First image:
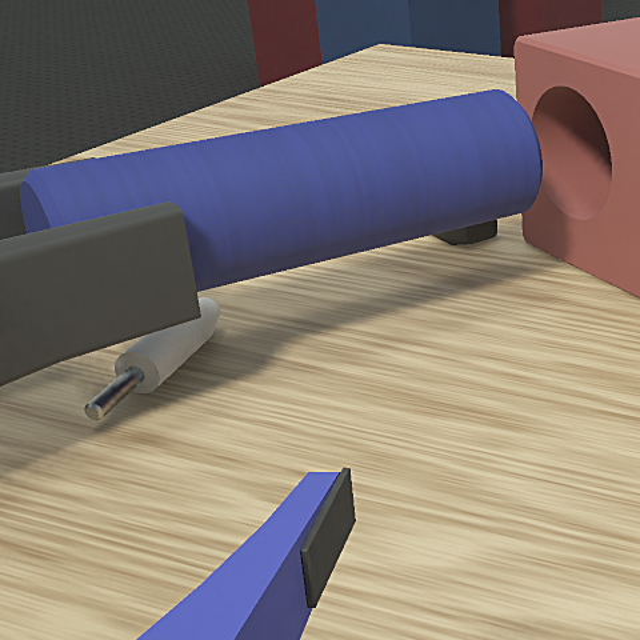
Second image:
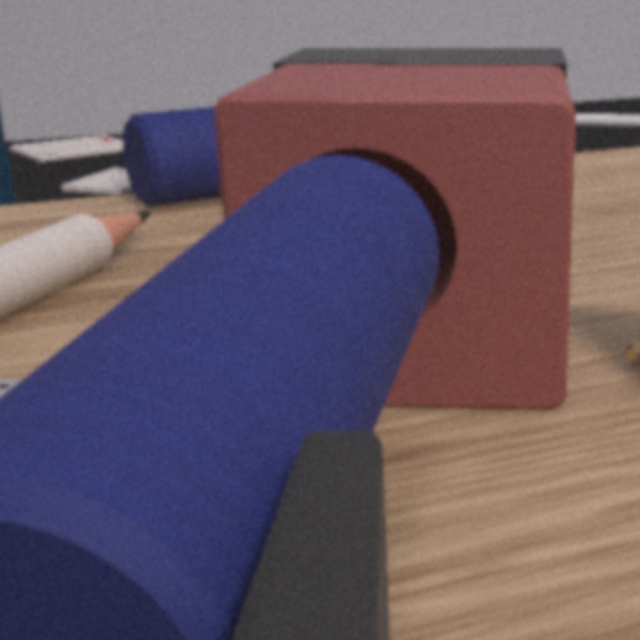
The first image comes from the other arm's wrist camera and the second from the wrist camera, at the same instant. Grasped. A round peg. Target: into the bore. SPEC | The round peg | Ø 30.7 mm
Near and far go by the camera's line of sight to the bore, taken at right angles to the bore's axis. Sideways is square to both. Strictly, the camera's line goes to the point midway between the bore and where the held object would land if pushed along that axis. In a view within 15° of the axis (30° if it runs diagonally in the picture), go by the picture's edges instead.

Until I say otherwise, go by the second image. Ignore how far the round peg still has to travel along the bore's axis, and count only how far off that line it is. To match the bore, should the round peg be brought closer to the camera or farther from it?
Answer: Farther
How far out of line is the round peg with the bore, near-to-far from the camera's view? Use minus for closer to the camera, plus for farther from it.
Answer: -4 mm
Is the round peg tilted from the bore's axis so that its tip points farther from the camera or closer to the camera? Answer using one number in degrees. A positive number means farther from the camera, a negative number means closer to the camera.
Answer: -1.4
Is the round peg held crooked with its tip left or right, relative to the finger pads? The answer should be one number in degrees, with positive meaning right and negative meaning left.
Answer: 4.8
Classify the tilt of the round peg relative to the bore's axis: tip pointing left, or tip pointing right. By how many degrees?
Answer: right, 2.1 degrees
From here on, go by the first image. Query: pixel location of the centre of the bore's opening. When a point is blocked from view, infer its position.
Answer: (570, 153)
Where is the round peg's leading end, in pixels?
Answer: (512, 150)
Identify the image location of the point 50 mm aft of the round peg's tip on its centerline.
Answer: (323, 190)
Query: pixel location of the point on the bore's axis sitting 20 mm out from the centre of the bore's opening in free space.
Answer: (505, 168)
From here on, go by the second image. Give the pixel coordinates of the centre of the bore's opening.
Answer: (360, 245)
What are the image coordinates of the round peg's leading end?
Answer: (345, 248)
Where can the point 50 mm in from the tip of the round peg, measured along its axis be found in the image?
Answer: (259, 364)
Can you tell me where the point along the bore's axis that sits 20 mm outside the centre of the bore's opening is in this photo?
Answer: (342, 278)
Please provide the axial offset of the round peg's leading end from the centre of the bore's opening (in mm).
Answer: 18 mm
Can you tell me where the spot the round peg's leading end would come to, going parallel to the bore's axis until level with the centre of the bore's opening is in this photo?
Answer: (361, 221)
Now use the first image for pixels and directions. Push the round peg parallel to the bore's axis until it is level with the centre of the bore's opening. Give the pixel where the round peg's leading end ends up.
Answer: (570, 137)
